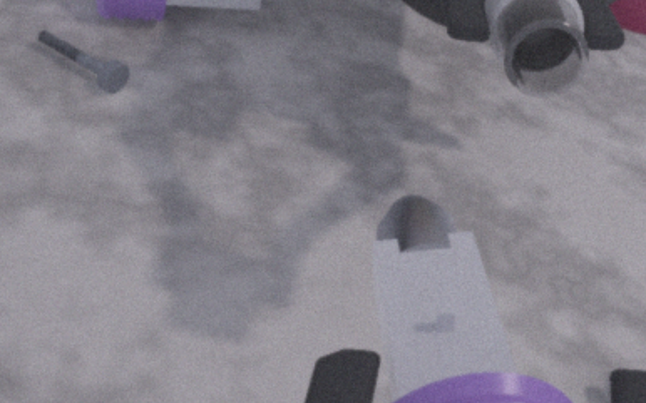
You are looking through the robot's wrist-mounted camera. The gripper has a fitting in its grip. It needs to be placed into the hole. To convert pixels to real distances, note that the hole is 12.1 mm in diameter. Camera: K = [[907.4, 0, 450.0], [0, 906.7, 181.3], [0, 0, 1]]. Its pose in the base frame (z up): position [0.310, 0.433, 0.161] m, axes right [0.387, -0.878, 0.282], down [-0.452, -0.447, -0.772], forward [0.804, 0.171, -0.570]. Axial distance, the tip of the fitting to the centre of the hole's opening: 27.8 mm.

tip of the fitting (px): (410, 212)
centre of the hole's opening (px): (547, 60)
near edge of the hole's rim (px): (542, 28)
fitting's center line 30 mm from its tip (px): (445, 359)
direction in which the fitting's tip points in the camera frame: [-0.18, -0.59, 0.79]
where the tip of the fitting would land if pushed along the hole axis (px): (407, 124)
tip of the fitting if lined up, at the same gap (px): (575, 139)
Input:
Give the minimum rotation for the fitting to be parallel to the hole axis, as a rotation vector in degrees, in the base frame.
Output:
[-2, 2, -8]
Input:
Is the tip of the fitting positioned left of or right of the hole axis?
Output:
left
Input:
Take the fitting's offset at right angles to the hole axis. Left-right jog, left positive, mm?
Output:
-26.0 mm
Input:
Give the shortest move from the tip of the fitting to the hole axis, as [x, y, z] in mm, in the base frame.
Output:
[10.2, -17.3, 18.0]
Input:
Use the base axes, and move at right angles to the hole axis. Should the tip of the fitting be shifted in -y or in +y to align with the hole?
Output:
-y
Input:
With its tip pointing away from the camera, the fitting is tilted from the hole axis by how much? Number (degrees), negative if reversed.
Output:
-5.7
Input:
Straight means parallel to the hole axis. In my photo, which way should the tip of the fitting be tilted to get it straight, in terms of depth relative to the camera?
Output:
Away from the camera
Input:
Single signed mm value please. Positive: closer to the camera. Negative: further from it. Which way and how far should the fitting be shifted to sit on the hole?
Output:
7.2
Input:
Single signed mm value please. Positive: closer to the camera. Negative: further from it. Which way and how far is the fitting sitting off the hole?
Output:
-7.2
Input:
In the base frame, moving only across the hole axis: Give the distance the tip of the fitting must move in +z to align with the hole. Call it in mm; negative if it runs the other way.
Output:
18.0
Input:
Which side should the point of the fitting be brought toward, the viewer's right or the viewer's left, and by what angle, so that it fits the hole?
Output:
The viewer's right, 6.0°
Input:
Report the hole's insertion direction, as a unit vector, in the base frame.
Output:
[0.90, 0.43, -0.09]
